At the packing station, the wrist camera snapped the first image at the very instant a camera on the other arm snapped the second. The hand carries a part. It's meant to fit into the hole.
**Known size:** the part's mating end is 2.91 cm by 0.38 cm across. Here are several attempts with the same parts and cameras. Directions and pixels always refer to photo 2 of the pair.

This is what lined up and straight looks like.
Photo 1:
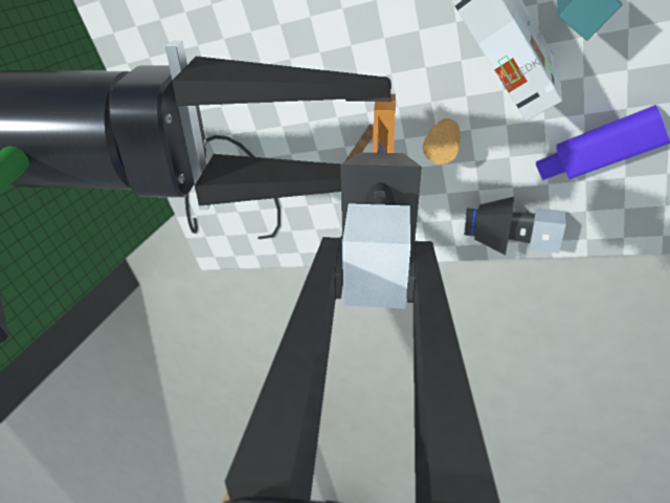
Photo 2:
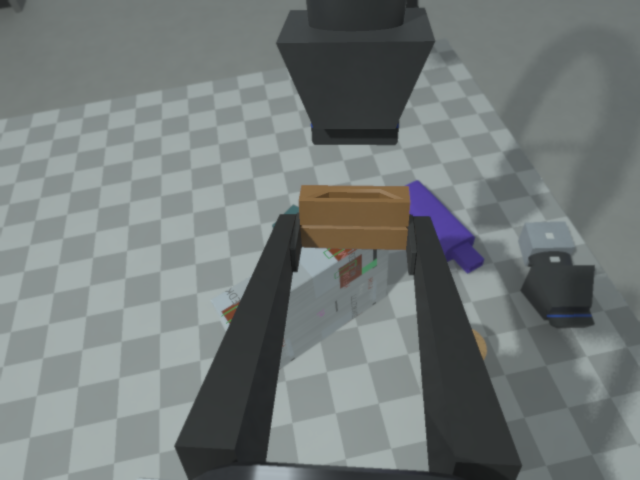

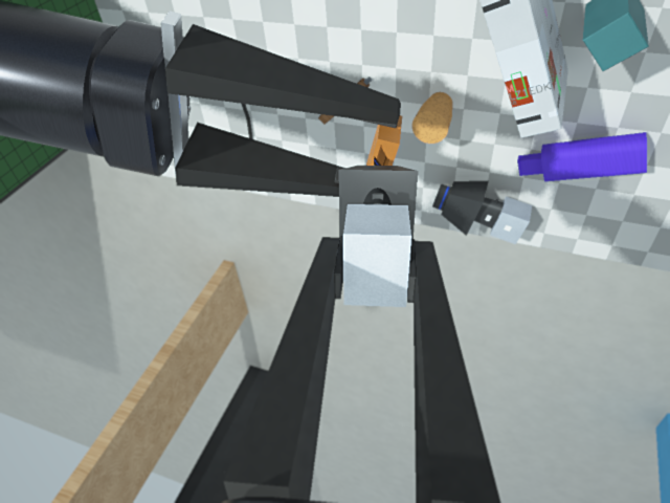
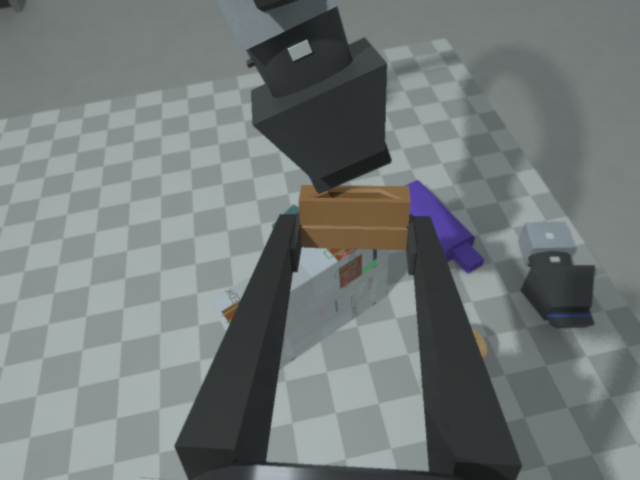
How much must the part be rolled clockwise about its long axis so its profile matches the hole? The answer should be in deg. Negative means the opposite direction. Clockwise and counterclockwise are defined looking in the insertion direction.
13
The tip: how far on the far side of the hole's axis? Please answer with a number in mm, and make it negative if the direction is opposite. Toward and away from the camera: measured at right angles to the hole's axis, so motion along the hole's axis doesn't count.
0.0
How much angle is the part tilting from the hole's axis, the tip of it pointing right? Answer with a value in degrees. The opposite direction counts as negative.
20

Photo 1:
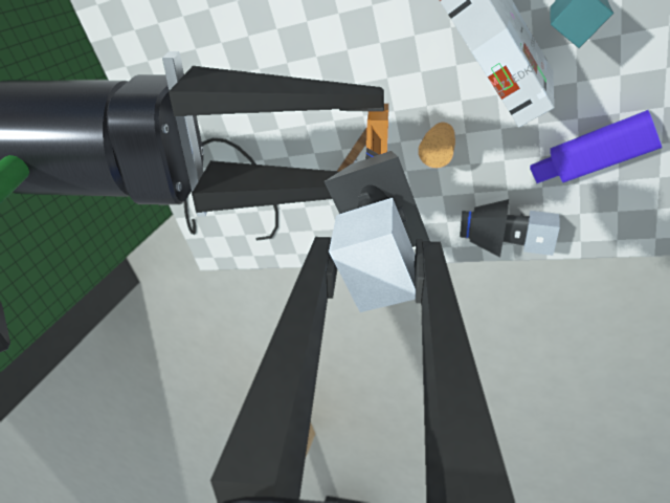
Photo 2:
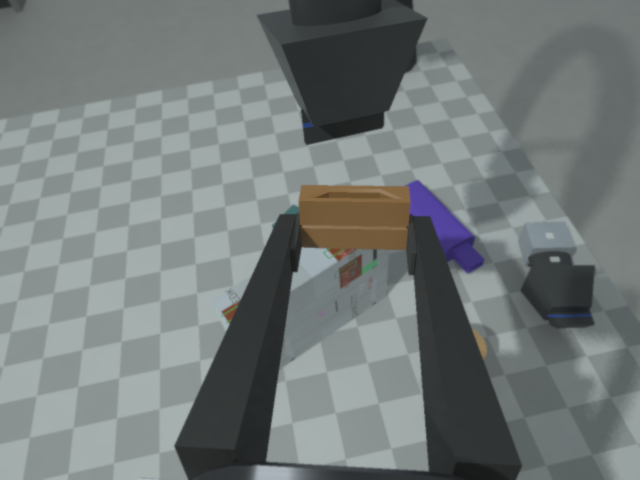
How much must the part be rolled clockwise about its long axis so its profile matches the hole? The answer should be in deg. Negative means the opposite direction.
22
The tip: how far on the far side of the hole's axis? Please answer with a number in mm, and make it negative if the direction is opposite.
3.2
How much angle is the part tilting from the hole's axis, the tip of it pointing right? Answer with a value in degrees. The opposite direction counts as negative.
2
